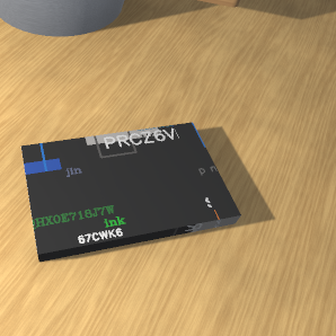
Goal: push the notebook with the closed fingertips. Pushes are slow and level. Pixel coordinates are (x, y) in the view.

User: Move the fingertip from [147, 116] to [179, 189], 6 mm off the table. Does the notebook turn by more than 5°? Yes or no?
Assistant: Yes
